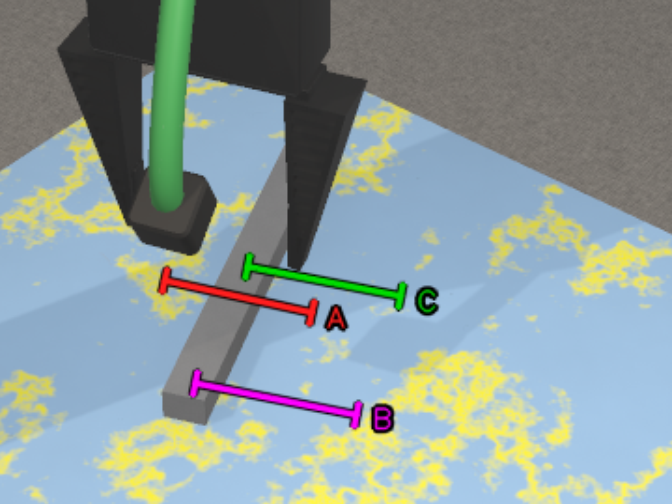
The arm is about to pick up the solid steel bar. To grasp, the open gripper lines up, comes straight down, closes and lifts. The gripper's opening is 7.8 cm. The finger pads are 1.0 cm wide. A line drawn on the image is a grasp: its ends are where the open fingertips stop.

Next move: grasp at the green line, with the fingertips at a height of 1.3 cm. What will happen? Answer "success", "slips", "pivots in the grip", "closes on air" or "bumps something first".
bumps something first
